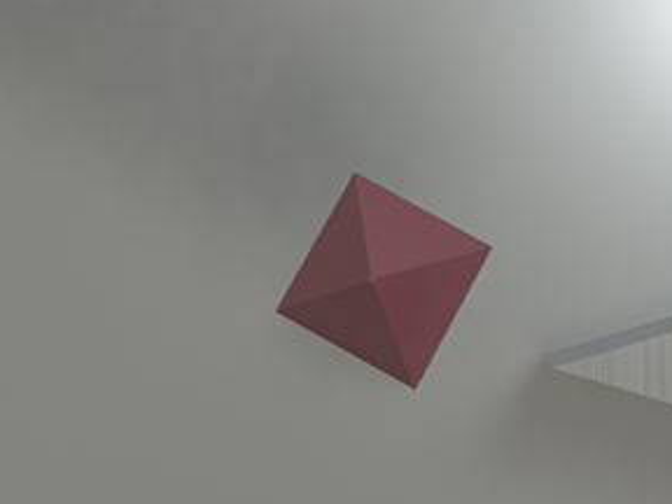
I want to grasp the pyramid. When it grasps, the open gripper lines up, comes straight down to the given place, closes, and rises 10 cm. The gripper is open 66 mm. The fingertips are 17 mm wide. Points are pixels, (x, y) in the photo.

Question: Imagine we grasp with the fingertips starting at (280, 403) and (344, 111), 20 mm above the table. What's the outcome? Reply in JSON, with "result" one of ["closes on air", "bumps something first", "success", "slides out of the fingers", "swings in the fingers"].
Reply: {"result": "closes on air"}
